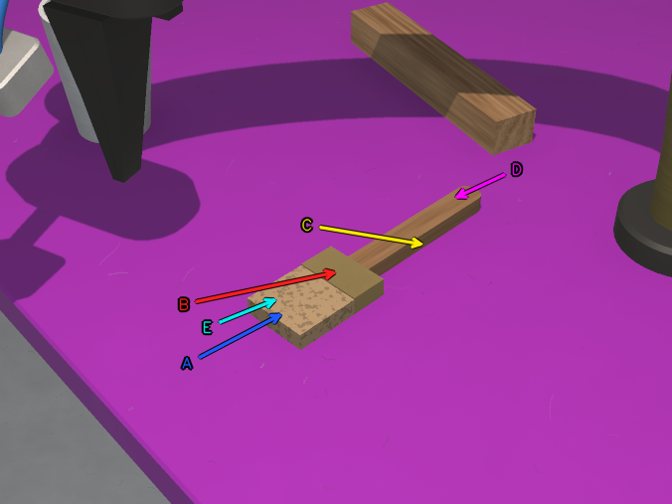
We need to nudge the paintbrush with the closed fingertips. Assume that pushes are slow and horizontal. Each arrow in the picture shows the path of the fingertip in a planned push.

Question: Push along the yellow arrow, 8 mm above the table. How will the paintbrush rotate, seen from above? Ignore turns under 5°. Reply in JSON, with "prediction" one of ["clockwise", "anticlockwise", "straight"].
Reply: {"prediction": "clockwise"}
